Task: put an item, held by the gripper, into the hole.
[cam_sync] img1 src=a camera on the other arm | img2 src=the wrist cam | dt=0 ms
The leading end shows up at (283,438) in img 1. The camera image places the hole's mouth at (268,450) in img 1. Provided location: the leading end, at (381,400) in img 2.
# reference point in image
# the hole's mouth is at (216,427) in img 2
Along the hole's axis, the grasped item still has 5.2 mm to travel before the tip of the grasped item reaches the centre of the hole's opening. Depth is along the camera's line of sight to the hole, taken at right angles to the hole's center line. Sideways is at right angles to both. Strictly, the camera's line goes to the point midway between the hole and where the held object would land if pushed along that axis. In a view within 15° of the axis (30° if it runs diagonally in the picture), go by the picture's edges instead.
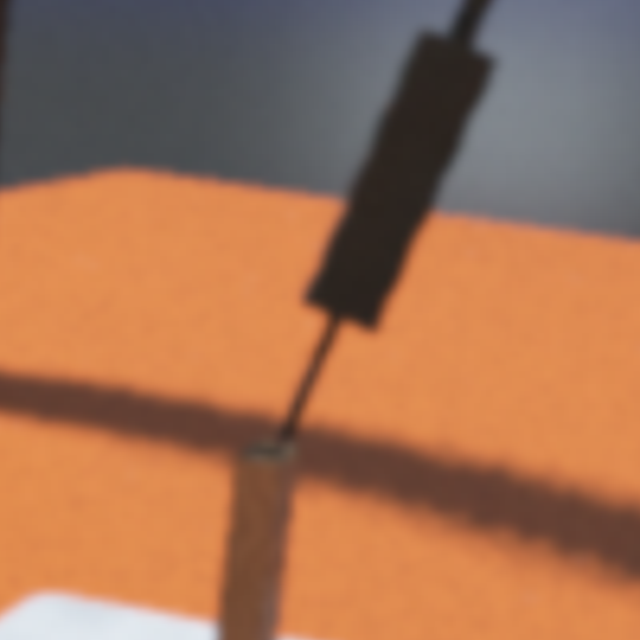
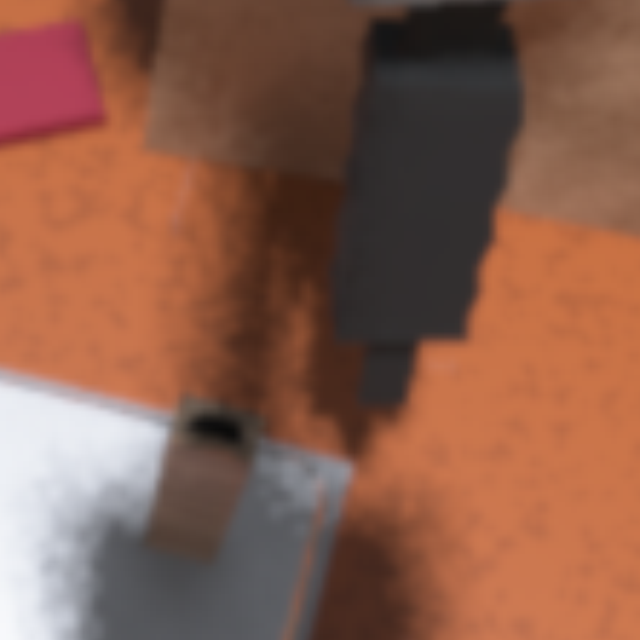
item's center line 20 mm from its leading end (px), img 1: (357,272)
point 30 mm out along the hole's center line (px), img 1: (297,196)
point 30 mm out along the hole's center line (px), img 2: (254,311)
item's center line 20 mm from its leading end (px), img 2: (405,268)
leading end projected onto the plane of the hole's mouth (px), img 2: (371,417)
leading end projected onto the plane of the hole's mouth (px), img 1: (278,483)
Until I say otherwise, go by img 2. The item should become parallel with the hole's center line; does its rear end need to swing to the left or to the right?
right
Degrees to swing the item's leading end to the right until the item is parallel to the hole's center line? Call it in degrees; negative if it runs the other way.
-11
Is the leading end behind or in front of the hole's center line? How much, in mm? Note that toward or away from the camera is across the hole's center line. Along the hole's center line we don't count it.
7.7 mm behind
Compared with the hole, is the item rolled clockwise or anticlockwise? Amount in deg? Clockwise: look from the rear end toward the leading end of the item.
Unclear from this view: probably between 4 deg clockwise and 24 deg anticlockwise. A closer look or another angle would help.
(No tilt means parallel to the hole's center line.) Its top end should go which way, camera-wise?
Toward the camera.
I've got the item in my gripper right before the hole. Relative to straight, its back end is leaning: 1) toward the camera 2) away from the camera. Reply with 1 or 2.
2
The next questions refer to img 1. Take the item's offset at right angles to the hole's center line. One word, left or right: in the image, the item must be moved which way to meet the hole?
left
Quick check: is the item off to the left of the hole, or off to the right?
It's off to the right.
